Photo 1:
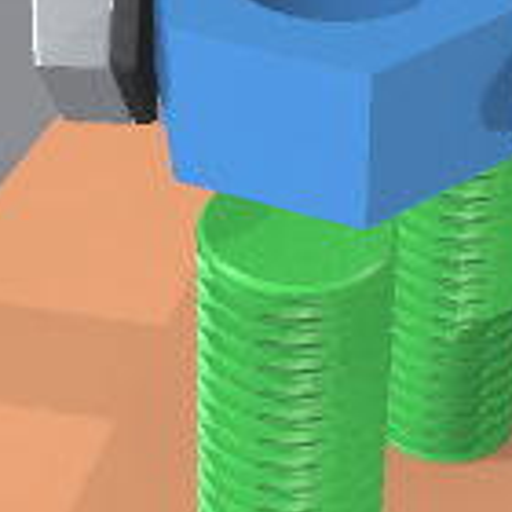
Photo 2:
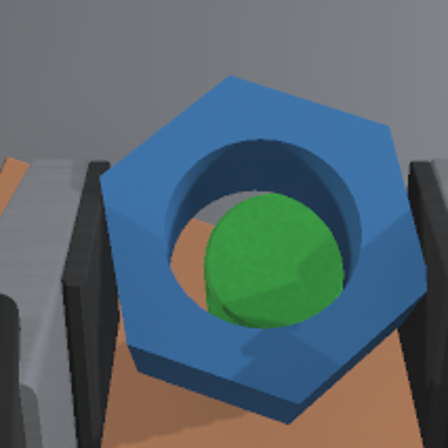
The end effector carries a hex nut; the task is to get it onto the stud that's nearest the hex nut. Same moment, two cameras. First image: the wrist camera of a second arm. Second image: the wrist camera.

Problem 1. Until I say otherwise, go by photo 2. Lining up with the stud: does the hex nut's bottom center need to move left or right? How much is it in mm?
2.4 mm right
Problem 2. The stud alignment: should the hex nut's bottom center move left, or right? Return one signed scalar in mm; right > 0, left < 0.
2.4
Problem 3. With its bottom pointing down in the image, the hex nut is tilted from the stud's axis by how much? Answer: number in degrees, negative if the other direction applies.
0.4
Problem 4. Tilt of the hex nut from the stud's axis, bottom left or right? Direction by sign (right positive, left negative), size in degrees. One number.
-0.7
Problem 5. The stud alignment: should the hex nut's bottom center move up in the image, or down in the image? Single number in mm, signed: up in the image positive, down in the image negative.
3.5
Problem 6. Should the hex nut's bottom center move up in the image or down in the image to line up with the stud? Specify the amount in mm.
3.5 mm up
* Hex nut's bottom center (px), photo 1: (334, 109)
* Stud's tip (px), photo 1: (297, 223)
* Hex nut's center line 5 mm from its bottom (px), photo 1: (335, 54)
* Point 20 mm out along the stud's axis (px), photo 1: (303, 3)
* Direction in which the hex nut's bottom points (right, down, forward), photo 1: [-0.01, 0.78, 0.63]
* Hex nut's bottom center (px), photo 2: (256, 272)
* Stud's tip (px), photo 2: (277, 261)
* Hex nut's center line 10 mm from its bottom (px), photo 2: (261, 243)
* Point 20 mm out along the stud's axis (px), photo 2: (286, 200)
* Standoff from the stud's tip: 8.4 mm
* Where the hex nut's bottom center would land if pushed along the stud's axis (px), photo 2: (254, 293)
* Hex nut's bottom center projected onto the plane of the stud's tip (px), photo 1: (330, 197)
